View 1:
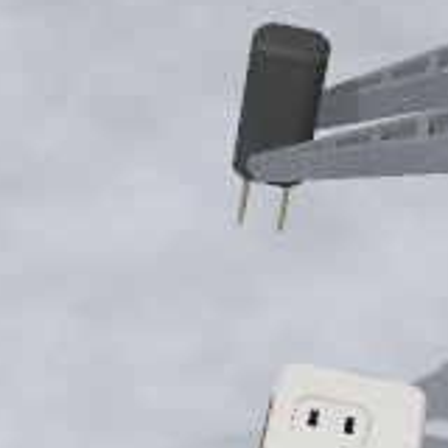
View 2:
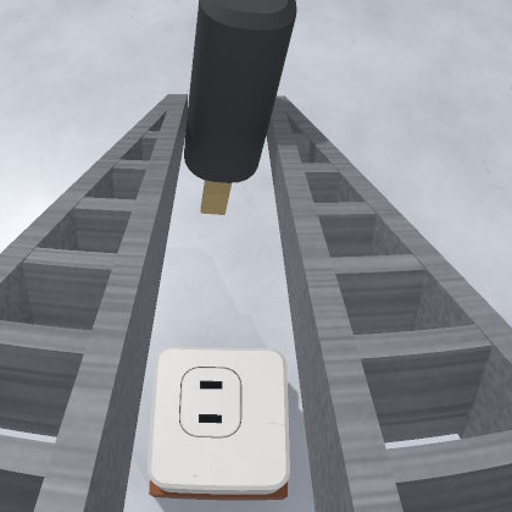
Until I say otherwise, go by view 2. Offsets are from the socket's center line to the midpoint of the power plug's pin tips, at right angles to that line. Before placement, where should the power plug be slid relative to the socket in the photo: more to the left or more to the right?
It should be slid more to the left.

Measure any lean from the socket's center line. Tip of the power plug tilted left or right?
Left

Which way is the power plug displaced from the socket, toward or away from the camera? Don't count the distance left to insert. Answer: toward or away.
away

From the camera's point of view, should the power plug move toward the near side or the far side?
Toward the near side.

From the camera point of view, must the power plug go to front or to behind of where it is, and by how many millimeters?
To front, 35.9 mm
